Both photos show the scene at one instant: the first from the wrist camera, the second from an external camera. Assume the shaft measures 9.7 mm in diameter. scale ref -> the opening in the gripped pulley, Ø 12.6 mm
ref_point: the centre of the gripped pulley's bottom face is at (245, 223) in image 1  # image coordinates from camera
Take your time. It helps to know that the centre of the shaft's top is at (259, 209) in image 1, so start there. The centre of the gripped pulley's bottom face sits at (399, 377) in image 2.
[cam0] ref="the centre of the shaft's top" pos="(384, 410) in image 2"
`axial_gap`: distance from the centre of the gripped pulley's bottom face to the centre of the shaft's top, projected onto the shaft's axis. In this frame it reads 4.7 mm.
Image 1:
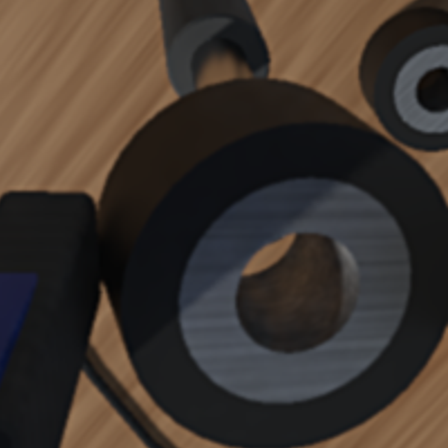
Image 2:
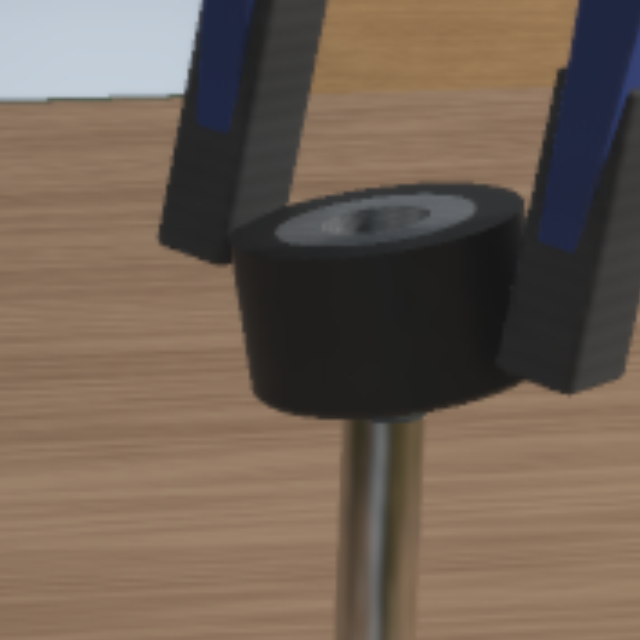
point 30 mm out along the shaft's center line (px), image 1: (299, 352)
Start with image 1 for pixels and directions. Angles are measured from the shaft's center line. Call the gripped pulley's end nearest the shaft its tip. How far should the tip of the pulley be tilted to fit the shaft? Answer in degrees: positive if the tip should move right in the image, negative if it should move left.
+10°
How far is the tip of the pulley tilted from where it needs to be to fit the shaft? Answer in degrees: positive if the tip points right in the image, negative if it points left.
-10°
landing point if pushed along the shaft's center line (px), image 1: (241, 205)
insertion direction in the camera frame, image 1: [-0.13, -0.36, 0.92]
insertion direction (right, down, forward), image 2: [-0.01, 0.99, 0.17]
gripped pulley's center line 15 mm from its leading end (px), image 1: (286, 277)
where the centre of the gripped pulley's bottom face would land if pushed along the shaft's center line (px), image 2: (397, 416)
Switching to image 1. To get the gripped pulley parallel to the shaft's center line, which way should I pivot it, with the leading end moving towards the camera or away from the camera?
towards
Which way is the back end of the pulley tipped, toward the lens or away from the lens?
Toward the lens
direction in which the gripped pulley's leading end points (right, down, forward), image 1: [-0.29, -0.28, 0.92]
